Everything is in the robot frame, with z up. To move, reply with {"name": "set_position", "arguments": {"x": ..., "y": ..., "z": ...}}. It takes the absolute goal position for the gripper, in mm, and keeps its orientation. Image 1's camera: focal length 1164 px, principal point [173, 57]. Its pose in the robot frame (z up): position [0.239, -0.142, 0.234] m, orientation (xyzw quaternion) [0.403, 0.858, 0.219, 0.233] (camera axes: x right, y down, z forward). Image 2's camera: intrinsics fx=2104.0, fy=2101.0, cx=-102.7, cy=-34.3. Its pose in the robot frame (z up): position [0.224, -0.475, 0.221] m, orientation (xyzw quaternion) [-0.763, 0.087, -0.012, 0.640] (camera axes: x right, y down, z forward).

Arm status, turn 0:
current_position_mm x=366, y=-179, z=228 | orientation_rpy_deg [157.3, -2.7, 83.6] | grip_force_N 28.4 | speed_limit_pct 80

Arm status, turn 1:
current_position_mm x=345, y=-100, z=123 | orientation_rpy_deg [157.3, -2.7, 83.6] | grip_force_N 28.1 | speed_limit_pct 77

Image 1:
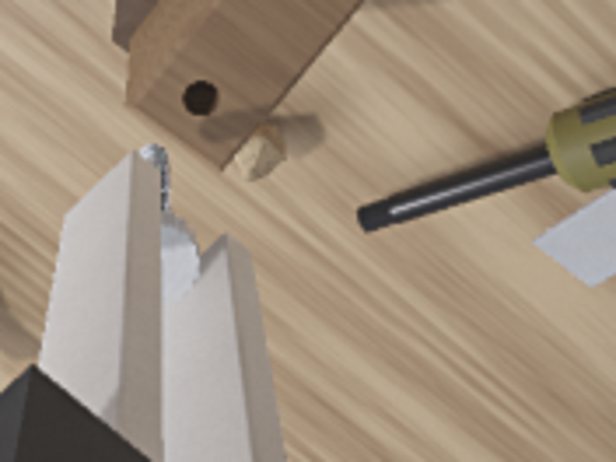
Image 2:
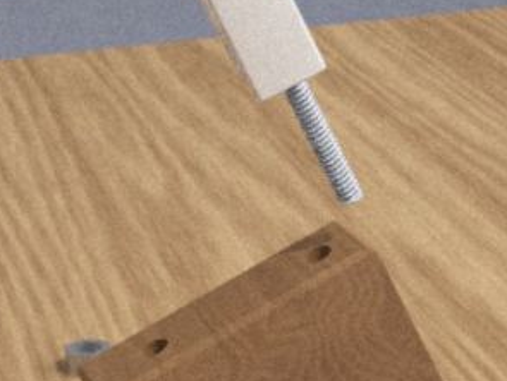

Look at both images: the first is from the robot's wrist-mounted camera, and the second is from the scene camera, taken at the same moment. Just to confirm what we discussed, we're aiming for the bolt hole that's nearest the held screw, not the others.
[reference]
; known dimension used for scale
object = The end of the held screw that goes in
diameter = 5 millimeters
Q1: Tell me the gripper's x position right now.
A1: 345 mm

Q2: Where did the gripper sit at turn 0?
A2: x=366, y=-179, z=228
